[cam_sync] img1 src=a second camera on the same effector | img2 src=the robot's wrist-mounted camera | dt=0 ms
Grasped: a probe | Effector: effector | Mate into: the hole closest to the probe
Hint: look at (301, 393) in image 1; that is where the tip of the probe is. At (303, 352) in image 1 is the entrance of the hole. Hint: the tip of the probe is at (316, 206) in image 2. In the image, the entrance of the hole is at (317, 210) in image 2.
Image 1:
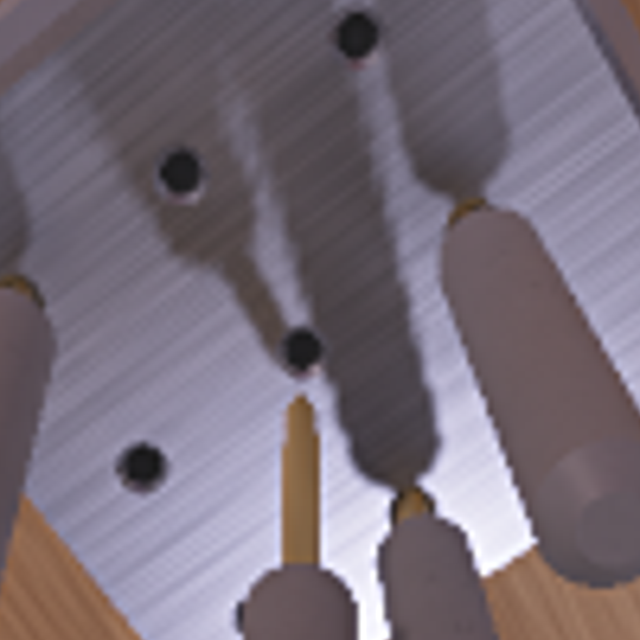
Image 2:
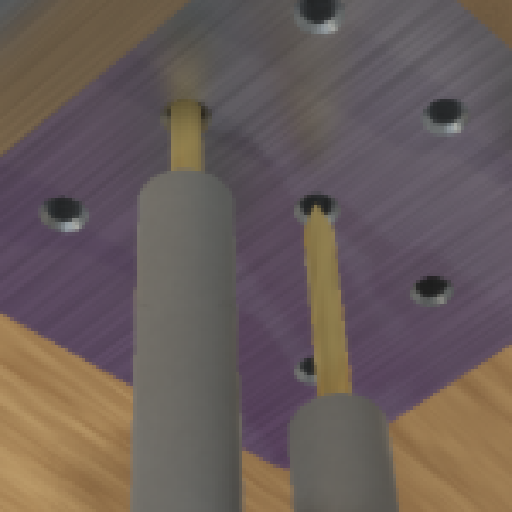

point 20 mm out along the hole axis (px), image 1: (313, 434)
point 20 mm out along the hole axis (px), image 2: (328, 373)
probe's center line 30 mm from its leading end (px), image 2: (337, 421)
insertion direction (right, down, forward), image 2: [-0.15, -0.74, 0.65]
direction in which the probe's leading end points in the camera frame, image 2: [-0.18, -0.62, 0.76]
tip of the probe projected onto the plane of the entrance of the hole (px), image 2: (315, 190)
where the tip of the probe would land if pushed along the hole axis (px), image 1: (300, 385)
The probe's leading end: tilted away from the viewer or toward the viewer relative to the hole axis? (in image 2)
away
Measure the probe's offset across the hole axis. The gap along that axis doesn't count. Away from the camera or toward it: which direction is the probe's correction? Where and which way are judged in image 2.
Away from the camera.
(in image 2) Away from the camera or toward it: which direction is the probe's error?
Toward the camera.
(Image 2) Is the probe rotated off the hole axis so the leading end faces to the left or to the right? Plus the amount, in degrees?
left, 1°
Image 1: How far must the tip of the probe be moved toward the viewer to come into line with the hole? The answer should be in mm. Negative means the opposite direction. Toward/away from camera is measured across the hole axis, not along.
2.5
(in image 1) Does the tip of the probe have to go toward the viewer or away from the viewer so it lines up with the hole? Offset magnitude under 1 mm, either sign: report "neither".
toward
